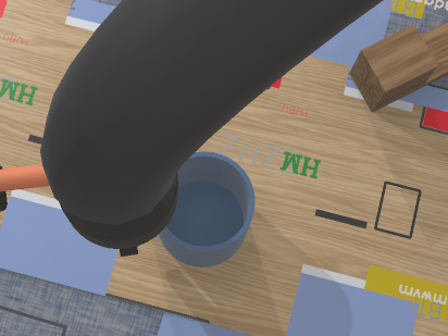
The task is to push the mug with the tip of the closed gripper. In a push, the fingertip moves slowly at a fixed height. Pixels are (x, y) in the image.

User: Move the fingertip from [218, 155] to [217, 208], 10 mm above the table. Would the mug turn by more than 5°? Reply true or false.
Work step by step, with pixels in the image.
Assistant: In the image, it goes mostly down.
The center of mass is at [197, 208]. Projected to the push's height, it's at [196, 214].
The push's line passes right of the center of mass.
Pushing down, right of the center of mass, turns it clockwise.
Answer: true
